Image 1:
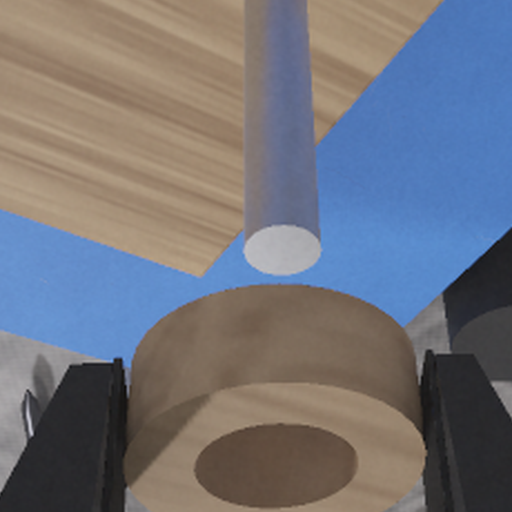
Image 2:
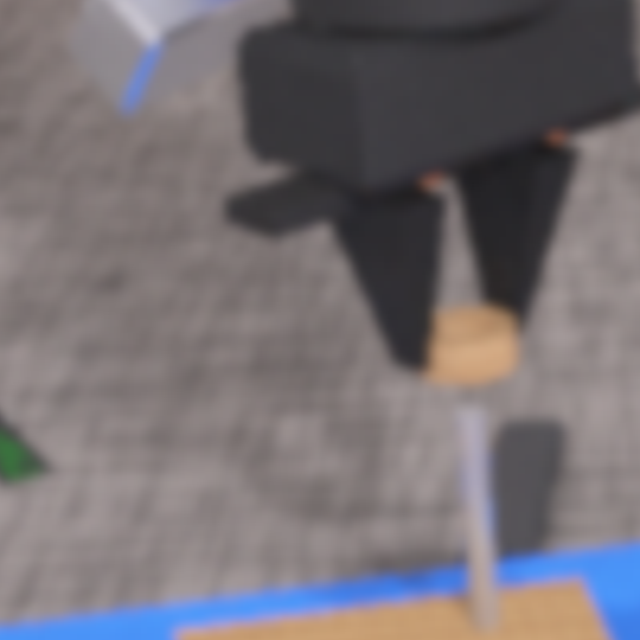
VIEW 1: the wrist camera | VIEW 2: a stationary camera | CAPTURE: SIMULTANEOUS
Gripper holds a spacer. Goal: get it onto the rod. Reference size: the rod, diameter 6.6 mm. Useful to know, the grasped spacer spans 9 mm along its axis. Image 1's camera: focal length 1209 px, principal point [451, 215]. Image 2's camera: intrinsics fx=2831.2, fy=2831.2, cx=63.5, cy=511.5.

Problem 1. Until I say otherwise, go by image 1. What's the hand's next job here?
It's lined up and straight, so push it straight on.
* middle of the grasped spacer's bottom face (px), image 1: [276, 369]
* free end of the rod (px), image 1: [282, 250]
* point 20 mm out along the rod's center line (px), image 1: [288, 452]
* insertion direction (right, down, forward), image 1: [-0.11, -0.74, 0.66]
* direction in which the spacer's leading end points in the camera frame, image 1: [-0.11, -0.74, 0.66]
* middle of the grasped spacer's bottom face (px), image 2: [466, 365]
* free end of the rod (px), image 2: [469, 411]
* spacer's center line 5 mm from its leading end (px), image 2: [464, 344]
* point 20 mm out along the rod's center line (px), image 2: [463, 327]
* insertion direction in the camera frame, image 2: [0.13, 0.90, 0.42]
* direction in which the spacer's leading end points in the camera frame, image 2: [0.13, 0.90, 0.42]
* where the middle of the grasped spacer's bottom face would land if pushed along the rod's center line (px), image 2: [470, 413]
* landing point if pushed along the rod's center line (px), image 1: [273, 258]
